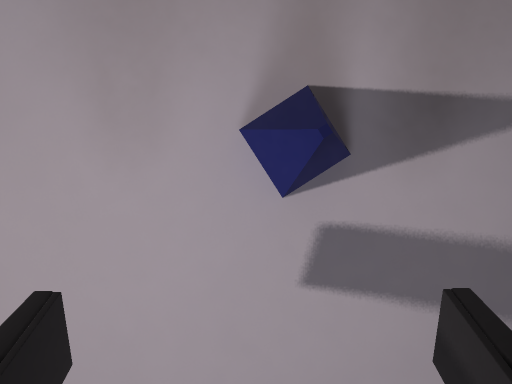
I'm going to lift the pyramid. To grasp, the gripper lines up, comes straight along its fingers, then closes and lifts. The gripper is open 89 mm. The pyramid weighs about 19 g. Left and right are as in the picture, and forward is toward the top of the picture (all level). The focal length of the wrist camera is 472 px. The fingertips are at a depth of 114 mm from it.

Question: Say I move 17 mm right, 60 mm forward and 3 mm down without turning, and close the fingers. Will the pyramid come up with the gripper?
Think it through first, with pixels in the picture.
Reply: Open fingertips: (137, 77) and (509, 76)
Their height above the table: 54 mm
Way in: clear.
The fingers overlap it by 19 mm from their tips.
They meet a corner or a slope.
That's too steep for friction to hold.
Answer: No

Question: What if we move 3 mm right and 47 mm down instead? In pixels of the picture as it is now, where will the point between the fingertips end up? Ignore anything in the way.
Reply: (260, 277)

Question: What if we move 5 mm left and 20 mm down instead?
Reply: (235, 302)

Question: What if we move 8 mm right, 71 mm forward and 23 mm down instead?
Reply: (279, 49)

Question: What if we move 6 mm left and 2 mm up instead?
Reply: (227, 329)
